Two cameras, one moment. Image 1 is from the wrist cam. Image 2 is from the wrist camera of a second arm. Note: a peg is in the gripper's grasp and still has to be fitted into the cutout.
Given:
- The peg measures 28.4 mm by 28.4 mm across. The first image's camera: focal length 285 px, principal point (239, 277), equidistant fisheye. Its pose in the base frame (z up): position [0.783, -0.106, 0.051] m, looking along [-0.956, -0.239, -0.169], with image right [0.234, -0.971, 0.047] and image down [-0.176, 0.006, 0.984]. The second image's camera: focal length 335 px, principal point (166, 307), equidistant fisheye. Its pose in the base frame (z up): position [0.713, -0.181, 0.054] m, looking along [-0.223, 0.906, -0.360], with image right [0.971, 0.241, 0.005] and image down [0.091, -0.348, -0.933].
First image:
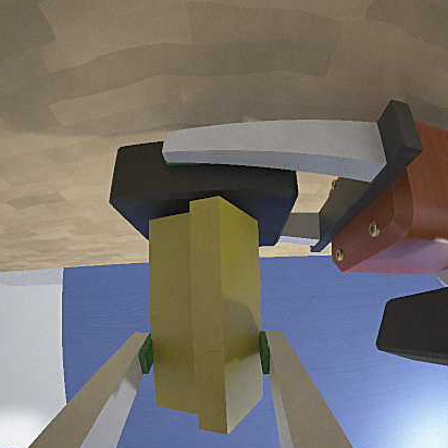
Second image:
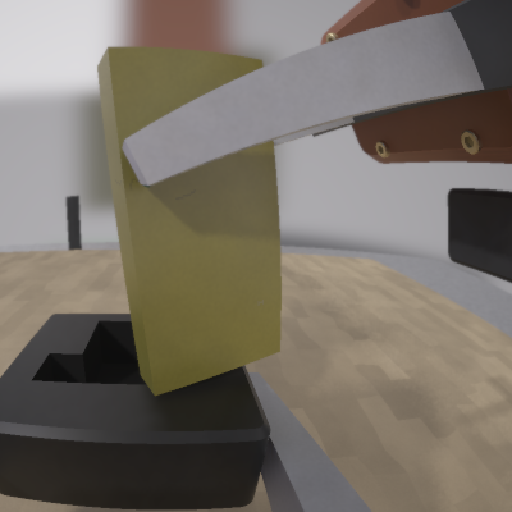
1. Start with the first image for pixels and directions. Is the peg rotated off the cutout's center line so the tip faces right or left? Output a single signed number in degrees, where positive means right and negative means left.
-1
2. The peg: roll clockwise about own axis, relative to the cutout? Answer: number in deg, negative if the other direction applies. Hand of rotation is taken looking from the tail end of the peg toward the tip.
-22
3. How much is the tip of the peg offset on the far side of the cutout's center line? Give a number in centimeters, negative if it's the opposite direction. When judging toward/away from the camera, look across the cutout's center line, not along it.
-1.69
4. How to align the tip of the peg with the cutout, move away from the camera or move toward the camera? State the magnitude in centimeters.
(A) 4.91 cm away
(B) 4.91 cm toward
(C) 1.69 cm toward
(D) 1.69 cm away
D
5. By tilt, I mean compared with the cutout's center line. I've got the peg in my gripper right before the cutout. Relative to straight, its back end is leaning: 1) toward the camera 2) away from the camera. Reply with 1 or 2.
2
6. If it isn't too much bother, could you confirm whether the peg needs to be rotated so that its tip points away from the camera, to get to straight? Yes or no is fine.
Yes
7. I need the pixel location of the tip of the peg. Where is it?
(197, 217)
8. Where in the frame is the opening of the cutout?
(198, 230)
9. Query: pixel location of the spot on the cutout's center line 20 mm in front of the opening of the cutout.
(198, 285)
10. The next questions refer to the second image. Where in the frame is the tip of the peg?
(191, 345)
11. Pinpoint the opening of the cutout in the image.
(119, 346)
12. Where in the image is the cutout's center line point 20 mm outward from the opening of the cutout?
(115, 263)
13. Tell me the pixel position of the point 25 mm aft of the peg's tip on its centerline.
(180, 235)
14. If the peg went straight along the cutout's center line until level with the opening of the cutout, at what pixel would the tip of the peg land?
(191, 351)
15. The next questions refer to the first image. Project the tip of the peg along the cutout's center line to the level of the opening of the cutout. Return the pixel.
(198, 212)
